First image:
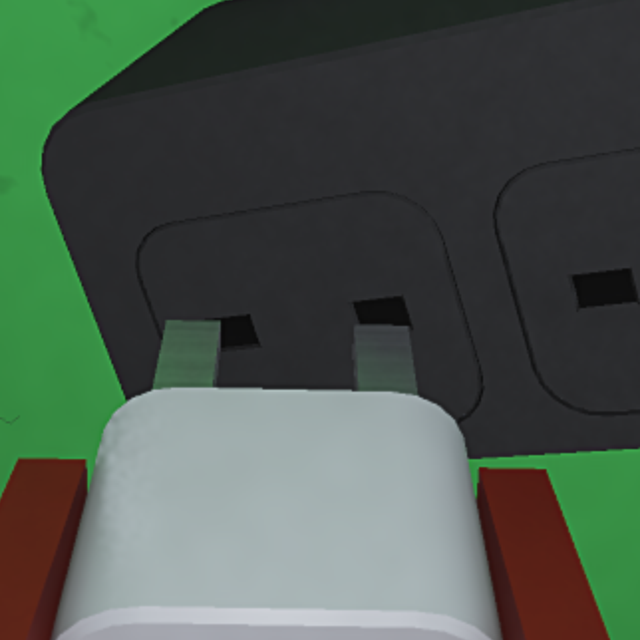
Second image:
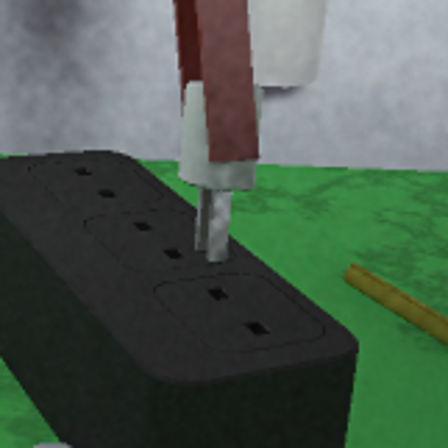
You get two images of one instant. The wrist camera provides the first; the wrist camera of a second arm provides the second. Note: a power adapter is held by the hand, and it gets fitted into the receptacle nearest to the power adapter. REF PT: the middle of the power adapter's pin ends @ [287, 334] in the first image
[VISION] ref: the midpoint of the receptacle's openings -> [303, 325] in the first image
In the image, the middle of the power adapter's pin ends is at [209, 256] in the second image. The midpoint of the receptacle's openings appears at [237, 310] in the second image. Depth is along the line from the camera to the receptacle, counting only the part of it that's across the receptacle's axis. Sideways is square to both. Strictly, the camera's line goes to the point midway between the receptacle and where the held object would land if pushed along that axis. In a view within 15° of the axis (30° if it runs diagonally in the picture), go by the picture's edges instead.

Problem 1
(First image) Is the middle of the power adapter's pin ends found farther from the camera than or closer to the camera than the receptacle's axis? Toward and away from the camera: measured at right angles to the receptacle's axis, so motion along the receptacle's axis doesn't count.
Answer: closer
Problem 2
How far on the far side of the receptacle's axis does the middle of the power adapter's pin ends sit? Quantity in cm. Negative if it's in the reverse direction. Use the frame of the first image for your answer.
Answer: -0.9
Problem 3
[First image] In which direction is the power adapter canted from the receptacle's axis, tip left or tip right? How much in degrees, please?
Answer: 16 degrees left
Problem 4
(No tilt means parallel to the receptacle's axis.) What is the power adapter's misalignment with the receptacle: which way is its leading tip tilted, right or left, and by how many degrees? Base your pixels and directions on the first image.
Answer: Left, 16 degrees
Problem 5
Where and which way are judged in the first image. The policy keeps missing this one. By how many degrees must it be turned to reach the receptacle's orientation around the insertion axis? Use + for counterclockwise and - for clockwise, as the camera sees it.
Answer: 20°
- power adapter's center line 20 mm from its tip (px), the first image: [283, 459]
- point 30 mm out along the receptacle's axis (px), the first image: [226, 479]
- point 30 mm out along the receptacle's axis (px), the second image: [248, 205]
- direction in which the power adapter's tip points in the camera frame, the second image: [-0.09, 0.99, 0.07]
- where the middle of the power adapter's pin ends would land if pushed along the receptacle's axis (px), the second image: [204, 306]
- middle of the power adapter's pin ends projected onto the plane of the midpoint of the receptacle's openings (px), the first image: [319, 271]
